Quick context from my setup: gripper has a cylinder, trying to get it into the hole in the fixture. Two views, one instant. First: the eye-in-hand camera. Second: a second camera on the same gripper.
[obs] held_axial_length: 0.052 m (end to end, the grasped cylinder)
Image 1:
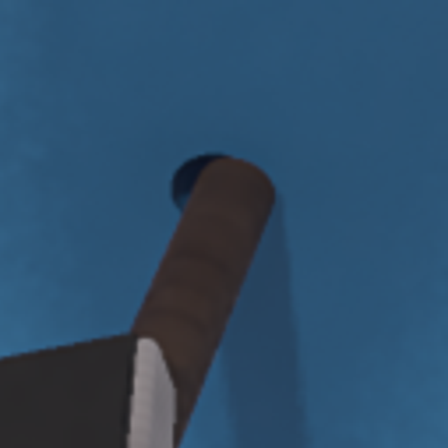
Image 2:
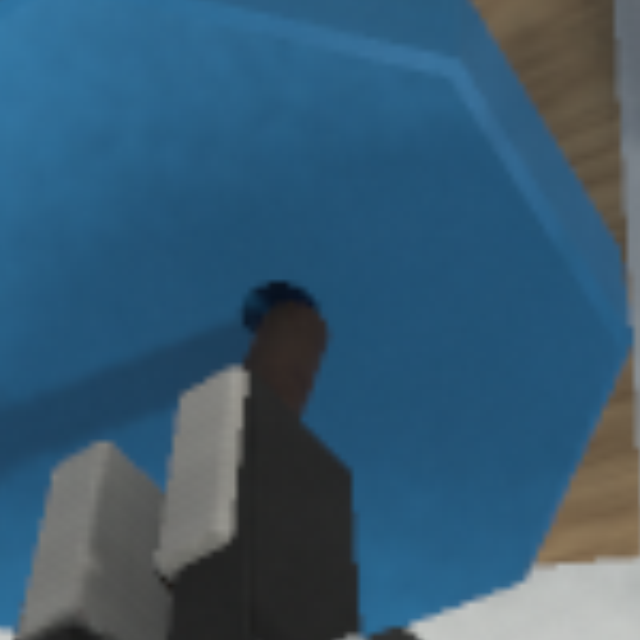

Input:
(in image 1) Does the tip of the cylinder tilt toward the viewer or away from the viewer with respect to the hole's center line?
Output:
toward

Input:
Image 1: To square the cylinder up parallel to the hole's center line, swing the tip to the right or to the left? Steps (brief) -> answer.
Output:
Tip at (237, 188)
20 mm back along its center line: (187, 308)
If it were straight, that would be at (232, 309)
The difference has a component of 45.4 px to the left
At about 10.26 px/mm, that's 45.4 / 10.26 = 4.4 mm
Its tail end leans asin(4.4 / 20) = 13° that way, so its tip points to the right
=> left

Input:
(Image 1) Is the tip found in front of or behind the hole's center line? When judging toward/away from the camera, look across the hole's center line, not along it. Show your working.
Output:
Image 1: tip at (237, 188), hole at (214, 190)
Image 2: tip at (294, 332), hole at (280, 314)
Let g be the gap along the axis, d the offset away from image 1's camera, and s the offset to the right in image 1
s ≈ 2.5 mm
In image 1 it looks -0.3 mm out along the axis: 0.58 g + 0.81 d - 0.01 s = -0.3
In image 2 it looks 2.0 mm across the axis (right is positive): -0.9 d + 0.44 s = 2.0
Solving: g = 0.9 mm, d = -1.0 mm
=> in front

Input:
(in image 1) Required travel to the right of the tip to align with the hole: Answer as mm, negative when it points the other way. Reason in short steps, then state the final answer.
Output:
Tip at (237, 188), hole at (214, 190)
Gap along the axis ≈ 1.0 mm
Pushed straight in, it lands at (237, 183)
Its miss has a component of 23.1 px to the right
Scale that way ≈ 9.39 px/mm
Offset = 23.1 / 9.39 = 2.5 mm
=> -2.5
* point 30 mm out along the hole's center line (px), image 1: (203, 378)
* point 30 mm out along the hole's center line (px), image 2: (258, 482)
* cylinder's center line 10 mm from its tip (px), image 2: (280, 369)
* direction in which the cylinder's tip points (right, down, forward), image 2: [0.16, -0.49, 0.86]
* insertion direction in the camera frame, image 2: [0.06, -0.66, 0.75]
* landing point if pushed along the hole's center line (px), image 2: (295, 327)

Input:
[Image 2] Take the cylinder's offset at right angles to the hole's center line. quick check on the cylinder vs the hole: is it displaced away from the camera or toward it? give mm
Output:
away from the camera, 1.8 mm

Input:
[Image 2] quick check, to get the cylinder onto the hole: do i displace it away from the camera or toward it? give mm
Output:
toward the camera, 1.8 mm
